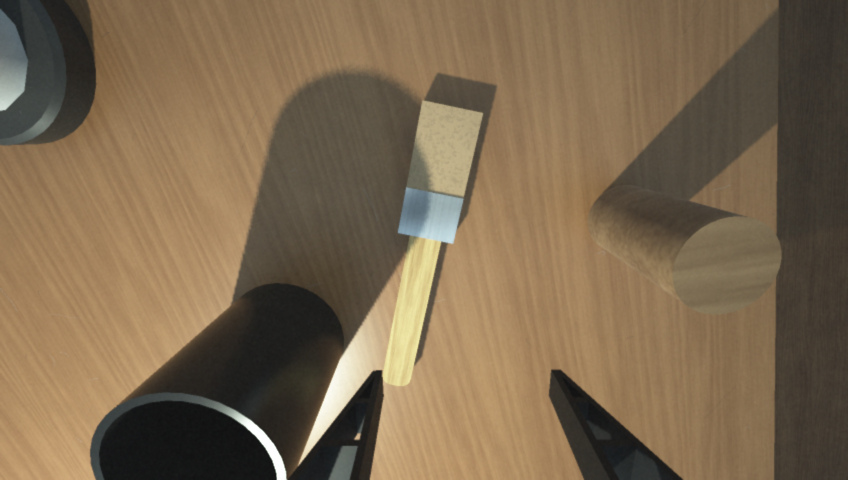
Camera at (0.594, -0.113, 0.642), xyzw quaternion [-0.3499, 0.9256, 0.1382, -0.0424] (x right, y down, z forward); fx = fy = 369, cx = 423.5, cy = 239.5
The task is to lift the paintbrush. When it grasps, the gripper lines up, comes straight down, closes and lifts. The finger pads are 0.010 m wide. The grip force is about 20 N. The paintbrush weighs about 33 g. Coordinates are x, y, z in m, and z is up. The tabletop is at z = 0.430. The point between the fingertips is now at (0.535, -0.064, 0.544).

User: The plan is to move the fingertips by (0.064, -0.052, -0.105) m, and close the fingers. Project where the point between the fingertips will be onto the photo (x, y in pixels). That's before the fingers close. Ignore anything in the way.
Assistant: (426, 118)

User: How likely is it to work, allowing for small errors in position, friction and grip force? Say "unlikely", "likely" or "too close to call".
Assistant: unlikely

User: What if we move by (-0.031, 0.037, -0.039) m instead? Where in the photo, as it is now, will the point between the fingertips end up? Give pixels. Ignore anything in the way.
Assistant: (452, 415)

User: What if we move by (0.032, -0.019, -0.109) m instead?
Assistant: (430, 203)
